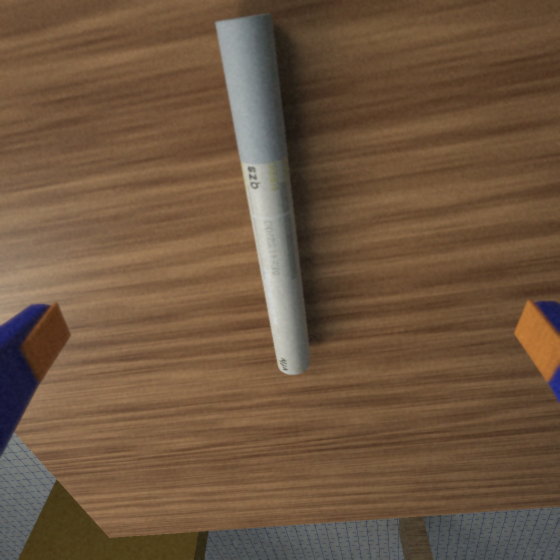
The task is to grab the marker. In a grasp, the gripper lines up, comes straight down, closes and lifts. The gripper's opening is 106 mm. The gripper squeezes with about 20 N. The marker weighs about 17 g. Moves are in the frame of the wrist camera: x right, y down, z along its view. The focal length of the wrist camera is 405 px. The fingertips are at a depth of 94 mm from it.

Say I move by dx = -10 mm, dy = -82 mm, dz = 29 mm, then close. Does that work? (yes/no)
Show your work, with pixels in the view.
Open fingertips: (81, 43) and (430, 35)
Their height above the table: 3 mm
Way in: clear.
The fingers overlap it by 13 mm from their tips.
Width at the pads: 16 mm
Once gripped, the pads press on it head-on.
Weight: about 17 g
Center of mass: (275, 232), 64 mm horizontally from the middle of where it's gripped
The pads can hold that.
Answer: yes
